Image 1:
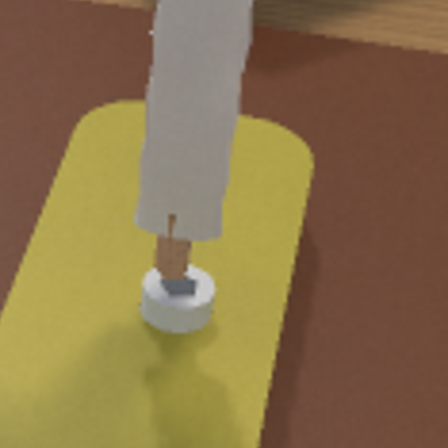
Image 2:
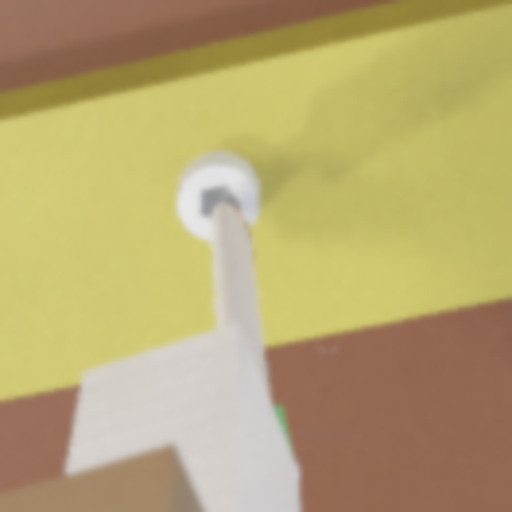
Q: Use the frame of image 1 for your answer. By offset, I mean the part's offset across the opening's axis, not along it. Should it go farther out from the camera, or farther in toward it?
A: Farther out from the camera, 0.8 mm.

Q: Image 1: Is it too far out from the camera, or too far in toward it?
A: Too far in toward the camera, 0.8 mm.

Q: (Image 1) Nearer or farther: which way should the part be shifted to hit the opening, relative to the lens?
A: Farther

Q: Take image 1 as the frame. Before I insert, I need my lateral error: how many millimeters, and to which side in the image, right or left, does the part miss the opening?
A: 1.1 mm, left

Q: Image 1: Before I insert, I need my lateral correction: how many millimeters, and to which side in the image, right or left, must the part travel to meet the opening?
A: 1.1 mm, right

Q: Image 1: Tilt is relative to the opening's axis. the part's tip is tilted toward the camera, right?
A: no

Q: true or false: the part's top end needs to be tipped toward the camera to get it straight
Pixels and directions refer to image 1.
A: false
